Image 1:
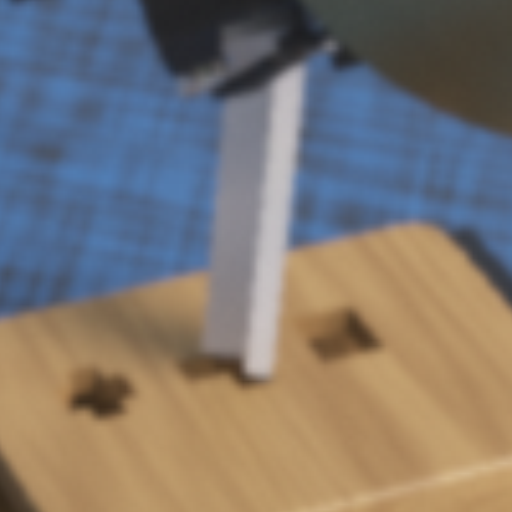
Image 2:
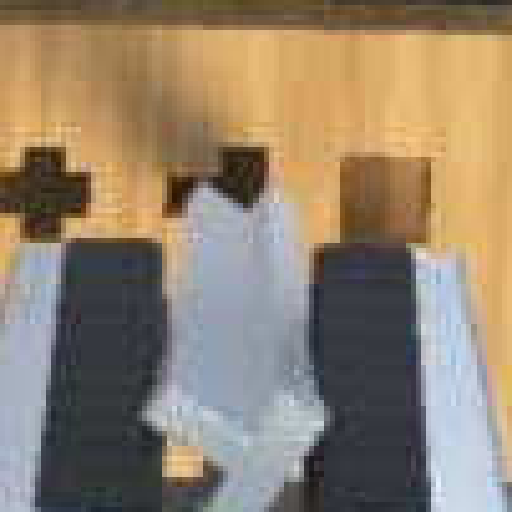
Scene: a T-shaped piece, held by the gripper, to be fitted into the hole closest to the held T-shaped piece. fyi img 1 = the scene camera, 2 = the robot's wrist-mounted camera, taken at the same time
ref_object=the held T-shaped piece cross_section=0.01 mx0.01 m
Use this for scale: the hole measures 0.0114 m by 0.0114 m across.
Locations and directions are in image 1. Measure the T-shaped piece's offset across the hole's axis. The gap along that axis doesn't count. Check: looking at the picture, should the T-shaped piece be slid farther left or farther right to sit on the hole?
Farther left
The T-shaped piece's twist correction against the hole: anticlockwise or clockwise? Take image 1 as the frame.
The twist correction is anticlockwise.
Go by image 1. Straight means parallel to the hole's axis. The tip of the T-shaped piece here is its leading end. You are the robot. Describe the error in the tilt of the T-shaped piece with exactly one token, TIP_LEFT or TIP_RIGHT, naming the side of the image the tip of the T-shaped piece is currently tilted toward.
TIP_RIGHT
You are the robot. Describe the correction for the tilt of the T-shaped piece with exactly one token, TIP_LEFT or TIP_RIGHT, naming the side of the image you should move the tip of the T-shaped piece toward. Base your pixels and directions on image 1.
TIP_LEFT
